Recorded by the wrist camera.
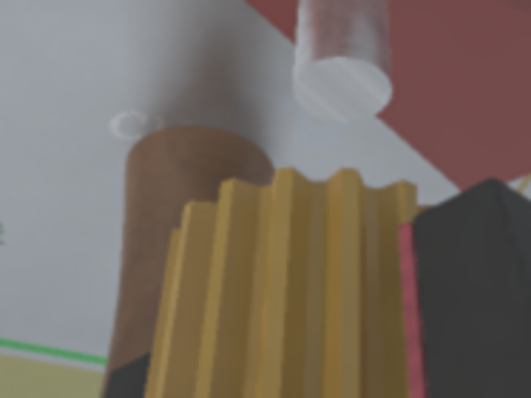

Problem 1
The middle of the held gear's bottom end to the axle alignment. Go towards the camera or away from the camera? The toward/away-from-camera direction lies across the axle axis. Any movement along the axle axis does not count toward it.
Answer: Away
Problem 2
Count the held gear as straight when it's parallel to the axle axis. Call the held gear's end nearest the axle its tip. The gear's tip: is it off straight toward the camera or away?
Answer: Toward, by 3.4°.
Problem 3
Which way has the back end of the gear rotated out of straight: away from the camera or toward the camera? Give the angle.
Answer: Away from the camera, 3.4°
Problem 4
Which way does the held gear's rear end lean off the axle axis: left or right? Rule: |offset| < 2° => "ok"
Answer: ok
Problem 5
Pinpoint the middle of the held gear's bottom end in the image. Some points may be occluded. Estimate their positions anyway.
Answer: (323, 249)
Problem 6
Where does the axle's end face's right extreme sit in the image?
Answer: (391, 92)
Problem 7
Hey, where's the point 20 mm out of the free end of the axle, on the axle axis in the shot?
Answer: (338, 299)
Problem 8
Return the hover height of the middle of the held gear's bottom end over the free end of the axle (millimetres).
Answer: 16.6
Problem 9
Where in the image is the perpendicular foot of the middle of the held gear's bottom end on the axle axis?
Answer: (339, 256)
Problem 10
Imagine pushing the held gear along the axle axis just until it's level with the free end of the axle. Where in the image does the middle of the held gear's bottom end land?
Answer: (328, 83)
